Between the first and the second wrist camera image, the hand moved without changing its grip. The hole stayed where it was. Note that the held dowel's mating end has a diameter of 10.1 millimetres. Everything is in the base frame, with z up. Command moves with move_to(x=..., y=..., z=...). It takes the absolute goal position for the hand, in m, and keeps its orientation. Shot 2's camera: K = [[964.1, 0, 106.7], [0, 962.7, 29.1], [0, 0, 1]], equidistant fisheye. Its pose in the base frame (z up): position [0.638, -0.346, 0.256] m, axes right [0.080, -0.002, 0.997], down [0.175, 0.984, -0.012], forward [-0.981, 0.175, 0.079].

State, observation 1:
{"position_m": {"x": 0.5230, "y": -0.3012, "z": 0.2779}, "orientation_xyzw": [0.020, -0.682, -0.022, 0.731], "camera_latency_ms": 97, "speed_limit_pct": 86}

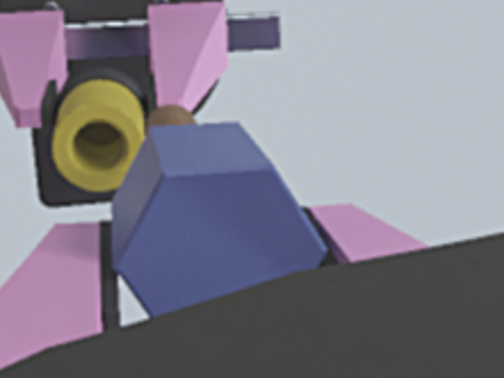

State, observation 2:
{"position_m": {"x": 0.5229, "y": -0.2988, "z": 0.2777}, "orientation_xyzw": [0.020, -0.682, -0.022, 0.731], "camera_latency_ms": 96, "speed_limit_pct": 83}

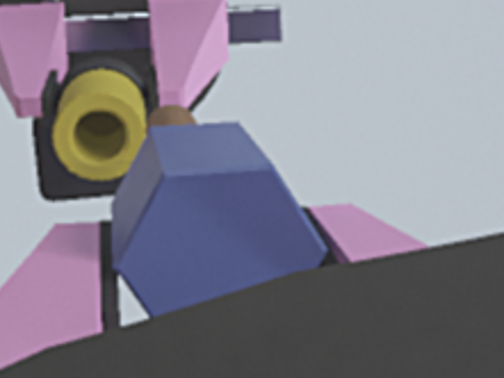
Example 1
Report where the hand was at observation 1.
{"x": 0.5230, "y": -0.3012, "z": 0.2779}
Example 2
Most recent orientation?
[0.020, -0.682, -0.022, 0.731]
